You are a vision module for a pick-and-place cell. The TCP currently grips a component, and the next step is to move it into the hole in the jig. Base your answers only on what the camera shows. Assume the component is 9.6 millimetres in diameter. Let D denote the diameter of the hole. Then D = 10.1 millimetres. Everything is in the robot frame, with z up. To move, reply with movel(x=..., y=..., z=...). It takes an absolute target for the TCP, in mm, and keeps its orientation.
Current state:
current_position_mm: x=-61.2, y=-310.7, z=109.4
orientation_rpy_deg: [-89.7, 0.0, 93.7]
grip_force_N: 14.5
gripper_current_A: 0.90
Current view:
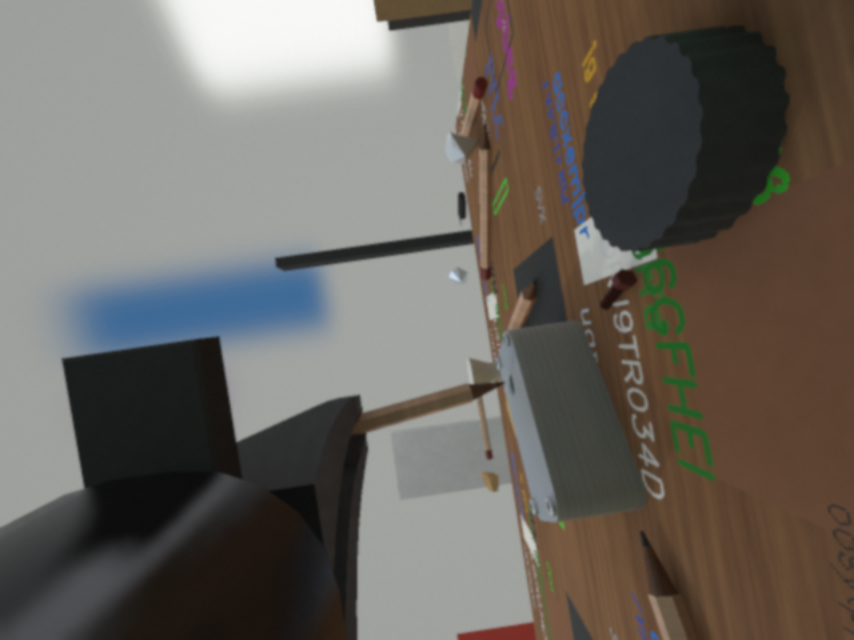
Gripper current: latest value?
0.90 A
